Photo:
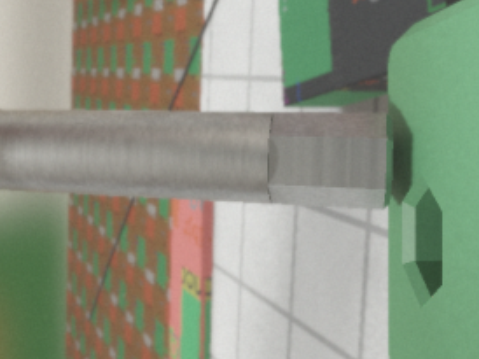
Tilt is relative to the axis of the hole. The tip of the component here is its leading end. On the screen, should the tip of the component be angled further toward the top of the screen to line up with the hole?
Yes
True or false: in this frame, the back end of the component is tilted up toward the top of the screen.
True
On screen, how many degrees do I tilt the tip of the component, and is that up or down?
2°, up
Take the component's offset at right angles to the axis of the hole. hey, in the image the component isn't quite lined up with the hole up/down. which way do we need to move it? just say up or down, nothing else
down
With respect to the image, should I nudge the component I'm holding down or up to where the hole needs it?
down
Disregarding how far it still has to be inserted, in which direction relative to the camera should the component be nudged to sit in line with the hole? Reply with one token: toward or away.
toward
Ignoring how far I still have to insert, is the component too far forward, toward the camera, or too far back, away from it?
It's too far back.
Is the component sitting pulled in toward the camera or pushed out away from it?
Pushed out away from the camera, 4.3 mm.
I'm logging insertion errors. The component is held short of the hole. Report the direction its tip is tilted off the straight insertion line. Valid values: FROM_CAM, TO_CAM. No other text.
TO_CAM
